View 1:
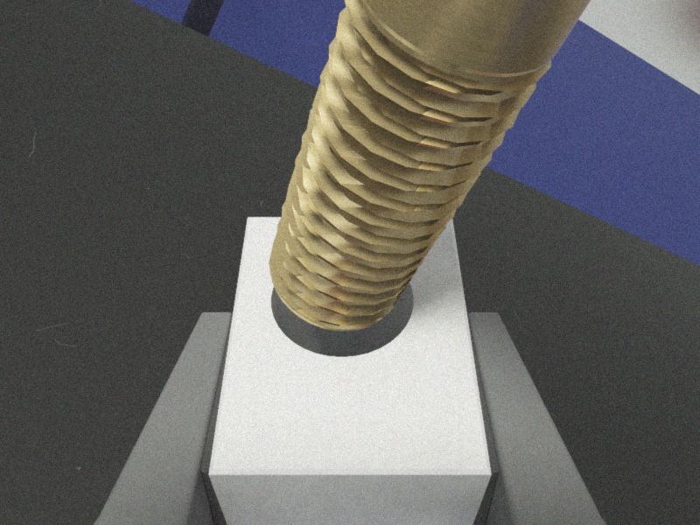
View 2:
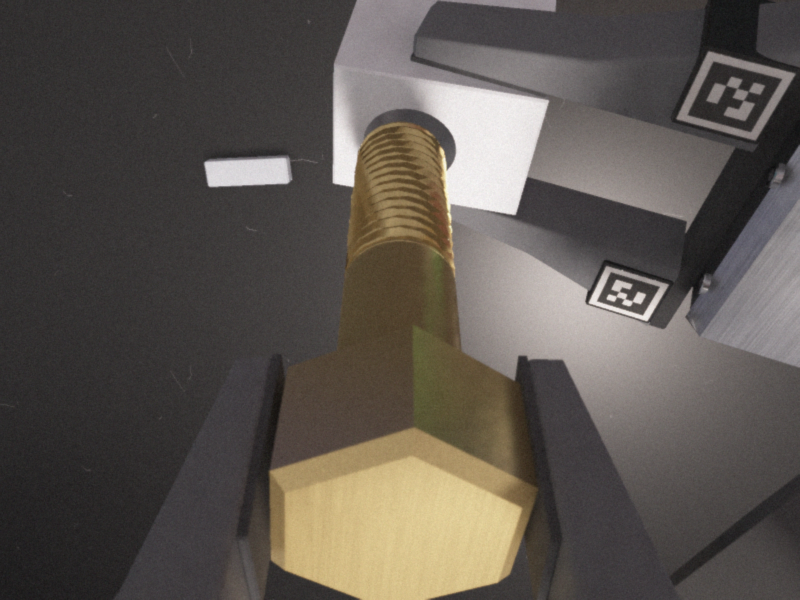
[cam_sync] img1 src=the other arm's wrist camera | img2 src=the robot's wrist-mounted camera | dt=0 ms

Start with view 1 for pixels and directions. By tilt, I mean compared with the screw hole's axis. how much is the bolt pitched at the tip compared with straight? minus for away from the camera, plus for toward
-8°
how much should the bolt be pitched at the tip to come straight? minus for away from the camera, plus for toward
+8°
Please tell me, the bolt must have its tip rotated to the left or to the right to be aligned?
To the right.
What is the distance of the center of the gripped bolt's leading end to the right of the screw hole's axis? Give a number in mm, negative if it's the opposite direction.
-1
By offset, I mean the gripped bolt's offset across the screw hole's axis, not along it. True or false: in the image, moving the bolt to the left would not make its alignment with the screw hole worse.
False
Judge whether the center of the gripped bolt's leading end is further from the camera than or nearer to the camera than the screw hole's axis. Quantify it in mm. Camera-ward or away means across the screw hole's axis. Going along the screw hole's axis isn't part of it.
further, 1 mm
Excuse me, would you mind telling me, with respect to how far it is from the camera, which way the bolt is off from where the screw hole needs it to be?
Too far from the camera
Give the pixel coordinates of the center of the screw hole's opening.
(342, 297)
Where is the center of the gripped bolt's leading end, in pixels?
(334, 273)
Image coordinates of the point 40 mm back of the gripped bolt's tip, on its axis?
(435, 52)
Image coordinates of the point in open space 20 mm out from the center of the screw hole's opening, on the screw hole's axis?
(340, 196)
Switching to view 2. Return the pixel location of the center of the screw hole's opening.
(409, 147)
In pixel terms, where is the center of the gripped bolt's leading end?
(400, 160)
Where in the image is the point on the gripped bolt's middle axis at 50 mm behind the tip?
(399, 301)
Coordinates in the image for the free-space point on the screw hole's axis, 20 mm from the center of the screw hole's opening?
(394, 211)
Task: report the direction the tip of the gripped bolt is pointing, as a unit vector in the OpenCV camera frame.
[0.00, -0.62, 0.78]
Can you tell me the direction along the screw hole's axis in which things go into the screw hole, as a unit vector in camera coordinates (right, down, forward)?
[0.16, -0.79, 0.60]
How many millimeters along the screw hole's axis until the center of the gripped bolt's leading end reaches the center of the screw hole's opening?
4 mm
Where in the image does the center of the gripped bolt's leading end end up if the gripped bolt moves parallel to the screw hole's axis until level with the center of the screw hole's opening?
(403, 149)
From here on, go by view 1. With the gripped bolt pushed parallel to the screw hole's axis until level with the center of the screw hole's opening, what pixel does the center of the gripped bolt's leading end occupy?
(335, 290)
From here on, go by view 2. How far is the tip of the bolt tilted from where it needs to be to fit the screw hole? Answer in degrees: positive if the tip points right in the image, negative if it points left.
-6°
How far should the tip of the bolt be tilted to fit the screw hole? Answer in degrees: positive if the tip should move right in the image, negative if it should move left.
+6°
